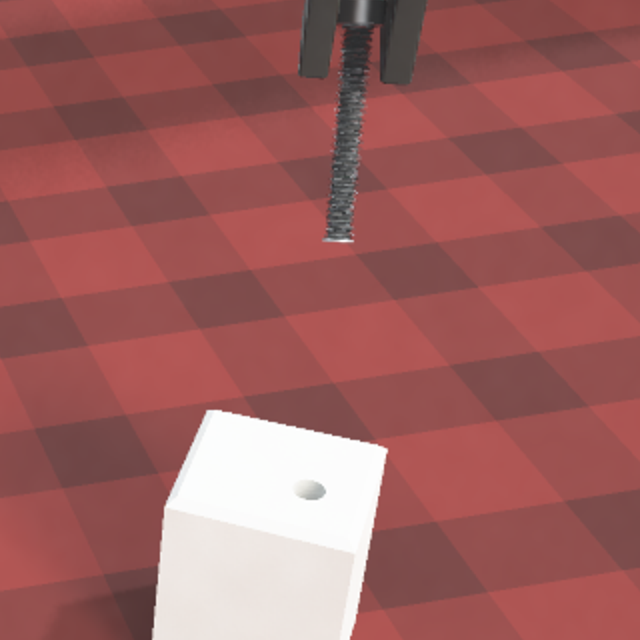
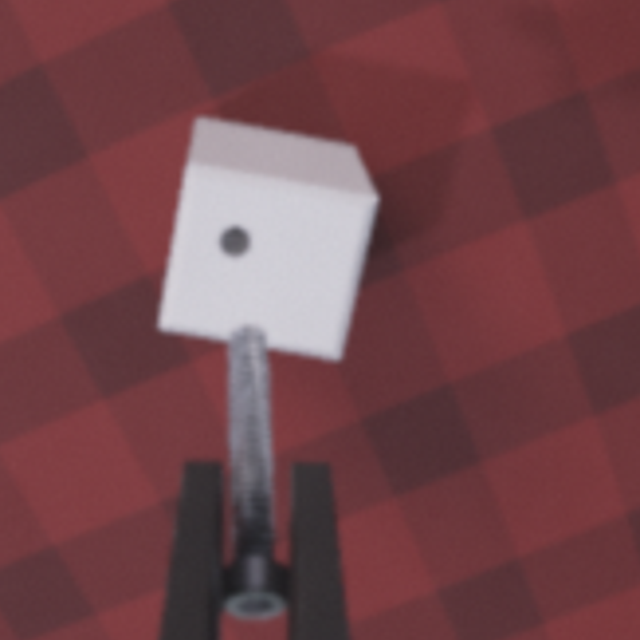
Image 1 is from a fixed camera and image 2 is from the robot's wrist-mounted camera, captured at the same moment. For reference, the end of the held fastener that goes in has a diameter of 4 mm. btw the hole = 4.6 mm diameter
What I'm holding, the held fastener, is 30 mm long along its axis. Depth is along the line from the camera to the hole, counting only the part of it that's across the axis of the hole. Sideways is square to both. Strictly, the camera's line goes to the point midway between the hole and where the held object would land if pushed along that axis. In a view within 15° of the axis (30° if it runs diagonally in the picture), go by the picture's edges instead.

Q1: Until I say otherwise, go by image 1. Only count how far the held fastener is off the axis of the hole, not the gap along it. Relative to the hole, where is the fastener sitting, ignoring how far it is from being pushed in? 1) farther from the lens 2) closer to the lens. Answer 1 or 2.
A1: 2
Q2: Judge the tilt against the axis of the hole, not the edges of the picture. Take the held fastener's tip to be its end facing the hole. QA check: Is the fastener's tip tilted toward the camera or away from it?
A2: The tip is tilted 30.8° toward the camera.
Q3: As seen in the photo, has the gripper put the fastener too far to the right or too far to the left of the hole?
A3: It has put it too far to the left.
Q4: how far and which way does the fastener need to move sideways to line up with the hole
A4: 1 mm right
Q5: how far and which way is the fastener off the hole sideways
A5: 1 mm left
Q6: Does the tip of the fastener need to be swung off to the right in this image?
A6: No.
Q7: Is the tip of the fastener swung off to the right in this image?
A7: Yes.
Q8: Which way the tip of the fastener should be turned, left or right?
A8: It should be turned to the left.
